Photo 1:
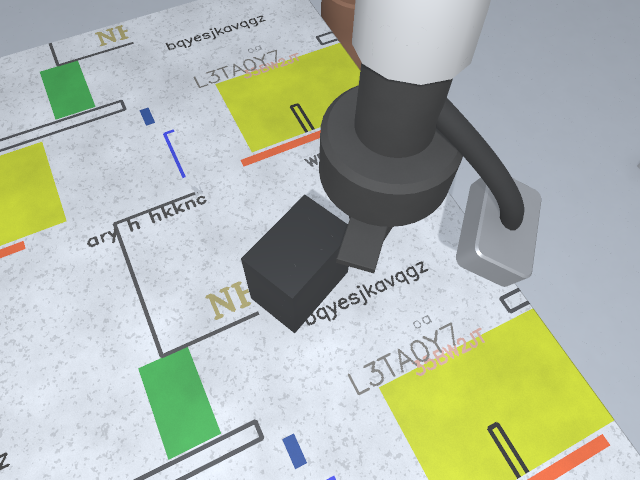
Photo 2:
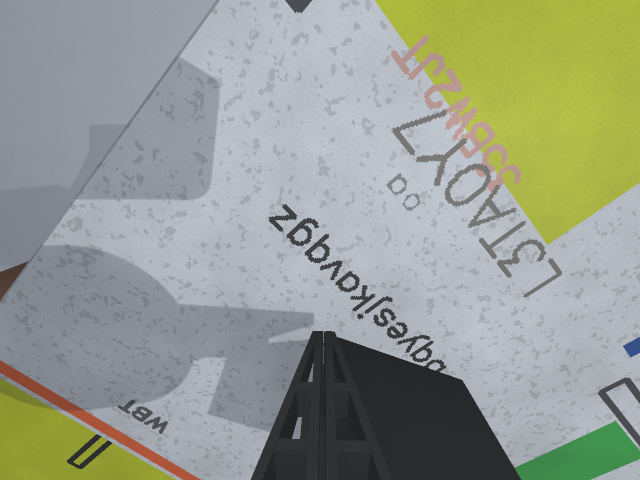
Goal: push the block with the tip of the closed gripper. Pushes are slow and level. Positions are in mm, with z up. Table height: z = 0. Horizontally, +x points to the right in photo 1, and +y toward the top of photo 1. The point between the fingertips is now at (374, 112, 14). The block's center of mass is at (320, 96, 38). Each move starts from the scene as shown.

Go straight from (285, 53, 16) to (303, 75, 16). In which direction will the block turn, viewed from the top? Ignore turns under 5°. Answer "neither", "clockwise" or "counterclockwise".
neither

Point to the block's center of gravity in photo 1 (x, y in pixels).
(299, 266)

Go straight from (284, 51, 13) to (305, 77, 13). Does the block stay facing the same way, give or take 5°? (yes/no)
yes

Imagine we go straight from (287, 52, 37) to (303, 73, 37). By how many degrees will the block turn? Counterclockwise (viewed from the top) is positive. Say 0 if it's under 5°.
0

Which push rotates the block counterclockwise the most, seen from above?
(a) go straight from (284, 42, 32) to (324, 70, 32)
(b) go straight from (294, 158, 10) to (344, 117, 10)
(a)
